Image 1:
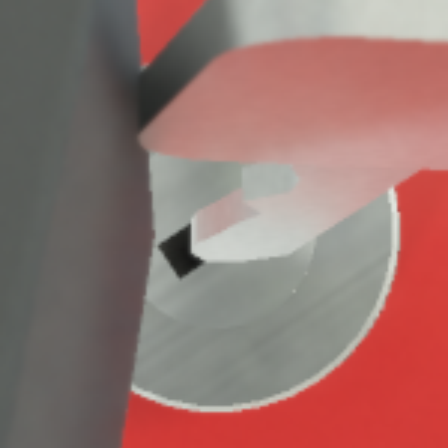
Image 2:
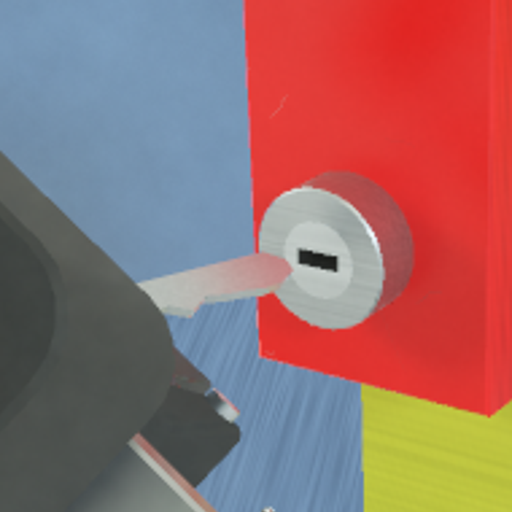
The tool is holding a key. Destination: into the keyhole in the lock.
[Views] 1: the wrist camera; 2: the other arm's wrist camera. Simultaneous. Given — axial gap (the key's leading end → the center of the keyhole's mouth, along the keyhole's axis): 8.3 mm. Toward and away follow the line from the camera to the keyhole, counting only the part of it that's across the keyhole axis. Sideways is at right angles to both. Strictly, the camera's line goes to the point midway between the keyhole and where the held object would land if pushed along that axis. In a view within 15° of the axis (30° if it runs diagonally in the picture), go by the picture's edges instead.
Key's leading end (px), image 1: [221, 245]
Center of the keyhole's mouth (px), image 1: [217, 229]
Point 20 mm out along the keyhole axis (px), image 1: [192, 220]
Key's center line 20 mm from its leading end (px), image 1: [303, 186]
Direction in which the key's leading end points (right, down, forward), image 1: [-0.31, 0.22, 0.92]
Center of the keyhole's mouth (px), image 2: [318, 260]
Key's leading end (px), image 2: [288, 268]
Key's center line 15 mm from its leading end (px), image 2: [208, 289]
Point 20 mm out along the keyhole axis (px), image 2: [244, 303]
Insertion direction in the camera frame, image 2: [0.62, -0.36, 0.70]
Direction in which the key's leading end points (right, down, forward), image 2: [0.84, -0.23, 0.49]
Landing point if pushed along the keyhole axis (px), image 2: [317, 251]
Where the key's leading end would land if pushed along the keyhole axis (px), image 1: [230, 248]
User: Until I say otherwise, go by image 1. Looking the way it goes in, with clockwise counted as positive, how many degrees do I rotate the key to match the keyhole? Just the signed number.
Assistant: -34
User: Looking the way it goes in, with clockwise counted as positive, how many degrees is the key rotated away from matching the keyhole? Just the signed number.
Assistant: +34
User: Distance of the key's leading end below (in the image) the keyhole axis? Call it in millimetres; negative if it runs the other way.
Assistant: 1
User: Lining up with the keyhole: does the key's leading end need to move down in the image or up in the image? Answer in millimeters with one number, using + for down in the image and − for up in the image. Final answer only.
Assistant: -1
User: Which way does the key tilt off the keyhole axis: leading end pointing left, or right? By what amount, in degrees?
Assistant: 17 degrees left
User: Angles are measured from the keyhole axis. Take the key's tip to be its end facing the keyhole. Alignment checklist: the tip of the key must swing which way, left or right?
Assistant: right
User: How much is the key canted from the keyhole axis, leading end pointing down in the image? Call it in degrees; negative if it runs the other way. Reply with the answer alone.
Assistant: 8
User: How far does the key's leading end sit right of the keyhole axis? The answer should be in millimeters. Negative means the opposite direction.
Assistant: 1
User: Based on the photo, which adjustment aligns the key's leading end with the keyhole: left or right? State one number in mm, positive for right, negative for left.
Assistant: -1
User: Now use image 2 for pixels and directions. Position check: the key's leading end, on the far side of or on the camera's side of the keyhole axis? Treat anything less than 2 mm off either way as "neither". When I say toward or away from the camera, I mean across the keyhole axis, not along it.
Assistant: neither
